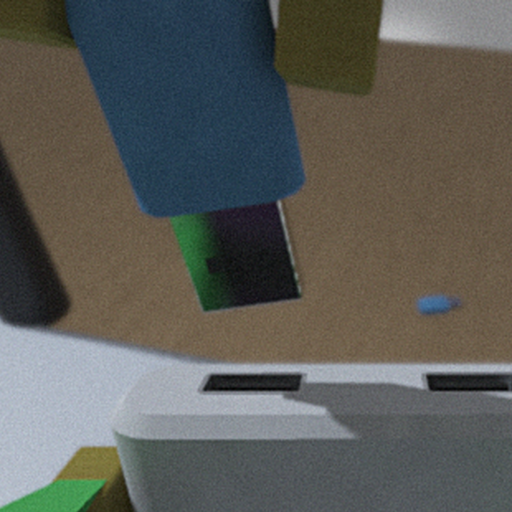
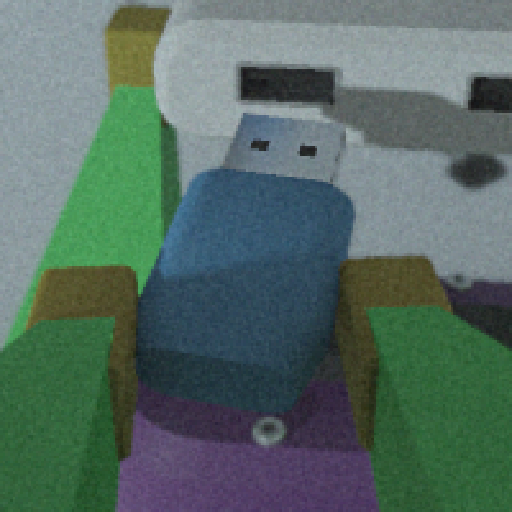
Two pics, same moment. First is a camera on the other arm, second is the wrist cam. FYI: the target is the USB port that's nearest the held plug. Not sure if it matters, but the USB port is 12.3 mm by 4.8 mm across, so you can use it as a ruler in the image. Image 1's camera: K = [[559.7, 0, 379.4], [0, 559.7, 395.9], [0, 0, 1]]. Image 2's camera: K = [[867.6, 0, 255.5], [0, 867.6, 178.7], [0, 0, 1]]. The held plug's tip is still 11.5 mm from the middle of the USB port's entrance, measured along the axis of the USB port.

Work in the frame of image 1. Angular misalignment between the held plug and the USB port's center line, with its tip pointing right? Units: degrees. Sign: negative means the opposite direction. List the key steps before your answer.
Tip at (255, 298)
20 mm back along its center line: (201, 117)
If it were straight, that would be at (235, 112)
The difference has a component of 33.9 px left
At about 10.25 px/mm, that's 33.9 / 10.25 = 3.3 mm
Its rear end leans asin(3.3 / 20) = 9° that way, so its tip points right
=> 9

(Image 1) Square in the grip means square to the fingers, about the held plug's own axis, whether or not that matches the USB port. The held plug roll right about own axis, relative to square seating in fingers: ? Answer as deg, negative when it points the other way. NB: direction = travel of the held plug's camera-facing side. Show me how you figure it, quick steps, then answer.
Across its tip, its midline runs from (206, 305) to (304, 291)
Square in the fingers, that would run from (206, 305) to (304, 292)
So it's rolled about 2° right
=> 2

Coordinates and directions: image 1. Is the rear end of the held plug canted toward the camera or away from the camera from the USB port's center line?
toward

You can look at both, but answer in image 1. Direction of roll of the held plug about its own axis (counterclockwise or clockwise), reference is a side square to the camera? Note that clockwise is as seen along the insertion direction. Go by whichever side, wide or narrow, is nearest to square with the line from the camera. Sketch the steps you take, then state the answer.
Across its tip, its midline runs from (206, 305) to (304, 291)
Square to the camera, that would run from (205, 311) to (303, 286)
So it's rolled about 15° clockwise
=> clockwise

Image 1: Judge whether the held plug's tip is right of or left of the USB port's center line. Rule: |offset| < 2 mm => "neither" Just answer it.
neither

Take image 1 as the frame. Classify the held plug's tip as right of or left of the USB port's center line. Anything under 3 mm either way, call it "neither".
neither
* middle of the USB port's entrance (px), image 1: (253, 382)
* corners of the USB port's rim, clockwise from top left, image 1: (210, 374), (302, 374), (298, 391), (201, 391)
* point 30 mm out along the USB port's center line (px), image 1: (224, 128)
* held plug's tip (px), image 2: (293, 133)
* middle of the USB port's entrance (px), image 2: (287, 85)
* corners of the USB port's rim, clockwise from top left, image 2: (238, 66), (337, 70), (335, 104), (239, 99)
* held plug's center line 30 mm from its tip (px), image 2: (229, 334)
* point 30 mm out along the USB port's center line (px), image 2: (271, 229)
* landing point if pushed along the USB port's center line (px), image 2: (298, 86)
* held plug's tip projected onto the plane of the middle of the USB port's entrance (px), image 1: (263, 383)

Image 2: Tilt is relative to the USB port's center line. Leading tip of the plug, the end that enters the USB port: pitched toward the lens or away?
Toward the lens

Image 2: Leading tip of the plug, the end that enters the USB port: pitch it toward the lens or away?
Away
